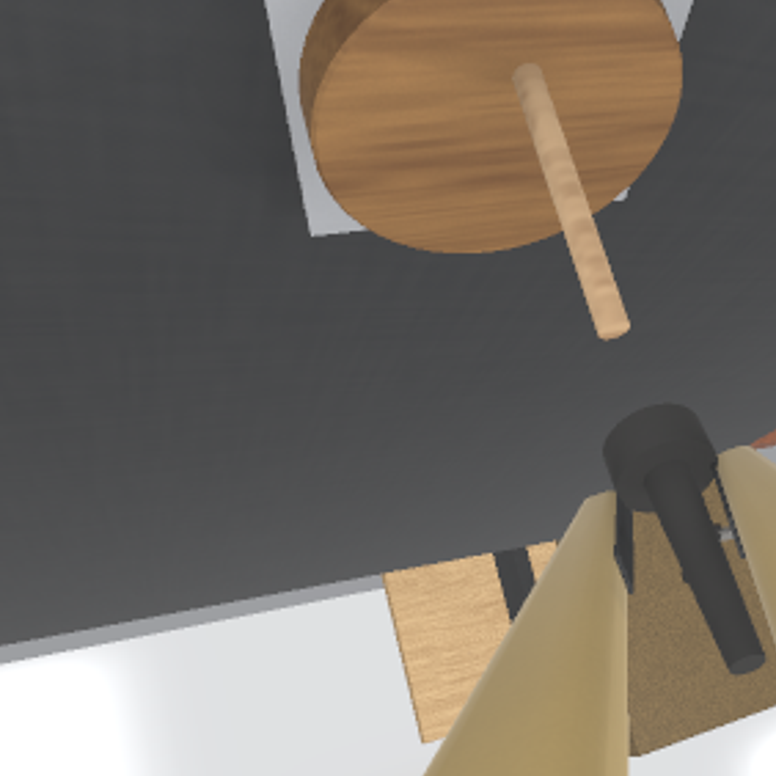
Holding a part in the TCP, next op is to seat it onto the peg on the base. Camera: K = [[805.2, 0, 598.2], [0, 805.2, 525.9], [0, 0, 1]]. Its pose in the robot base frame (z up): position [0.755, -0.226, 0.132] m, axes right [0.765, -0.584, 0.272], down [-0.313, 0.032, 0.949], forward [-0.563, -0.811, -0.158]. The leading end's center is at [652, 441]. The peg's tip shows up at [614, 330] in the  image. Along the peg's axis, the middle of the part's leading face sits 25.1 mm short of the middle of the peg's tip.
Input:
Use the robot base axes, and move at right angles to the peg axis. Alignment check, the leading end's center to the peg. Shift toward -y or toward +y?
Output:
-y

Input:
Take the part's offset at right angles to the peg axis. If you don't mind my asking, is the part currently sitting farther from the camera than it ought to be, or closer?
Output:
closer

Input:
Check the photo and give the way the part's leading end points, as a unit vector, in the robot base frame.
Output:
[-0.29, -0.35, -0.89]

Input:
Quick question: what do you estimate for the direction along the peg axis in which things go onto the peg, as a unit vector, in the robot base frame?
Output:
[-0.07, -0.06, -1.00]

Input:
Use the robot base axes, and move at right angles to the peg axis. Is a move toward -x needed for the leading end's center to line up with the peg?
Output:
Yes

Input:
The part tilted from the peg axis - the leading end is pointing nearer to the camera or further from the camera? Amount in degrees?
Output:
Further, 22°

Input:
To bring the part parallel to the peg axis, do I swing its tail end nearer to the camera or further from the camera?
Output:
Further
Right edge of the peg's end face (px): [629, 324]
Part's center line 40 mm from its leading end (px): [739, 644]
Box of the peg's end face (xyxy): [598, 320, 629, 339]
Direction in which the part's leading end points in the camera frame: [-0.26, -0.77, 0.59]
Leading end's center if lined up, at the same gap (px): [656, 453]
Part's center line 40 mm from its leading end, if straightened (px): [731, 672]
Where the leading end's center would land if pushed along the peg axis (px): [607, 312]
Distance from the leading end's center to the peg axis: 7.2 mm
